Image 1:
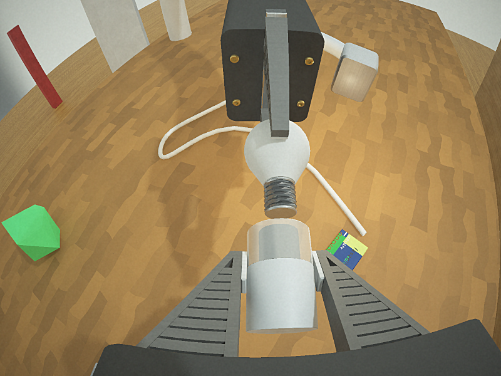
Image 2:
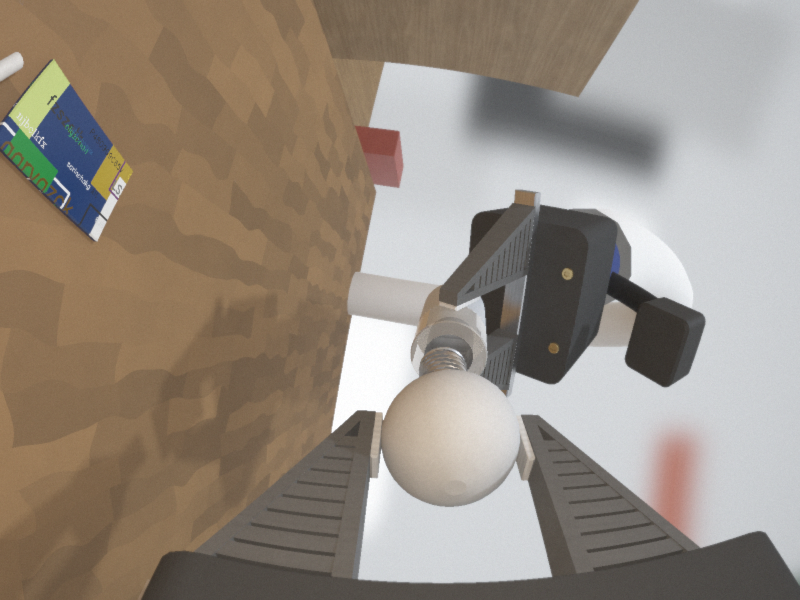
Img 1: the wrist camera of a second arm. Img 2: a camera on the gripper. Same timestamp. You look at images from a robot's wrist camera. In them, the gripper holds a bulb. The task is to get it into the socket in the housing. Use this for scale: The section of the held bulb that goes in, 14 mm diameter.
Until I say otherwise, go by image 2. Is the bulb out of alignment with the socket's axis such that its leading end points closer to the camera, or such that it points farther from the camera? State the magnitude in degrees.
0°

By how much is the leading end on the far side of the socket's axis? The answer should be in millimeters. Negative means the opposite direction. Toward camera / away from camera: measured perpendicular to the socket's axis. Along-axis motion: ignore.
-1.6
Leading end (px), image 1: [280, 214]
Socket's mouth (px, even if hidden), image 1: [278, 232]
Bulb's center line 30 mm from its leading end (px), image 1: [277, 154]
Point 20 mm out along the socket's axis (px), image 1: [276, 191]
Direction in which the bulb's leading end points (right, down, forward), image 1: [0.00, 0.88, -0.48]
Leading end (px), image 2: [442, 366]
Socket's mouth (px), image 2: [448, 356]
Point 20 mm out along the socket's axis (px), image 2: [444, 391]
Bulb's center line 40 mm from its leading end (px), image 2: [452, 462]
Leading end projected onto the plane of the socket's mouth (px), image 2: [444, 351]
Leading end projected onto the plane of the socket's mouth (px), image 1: [282, 234]
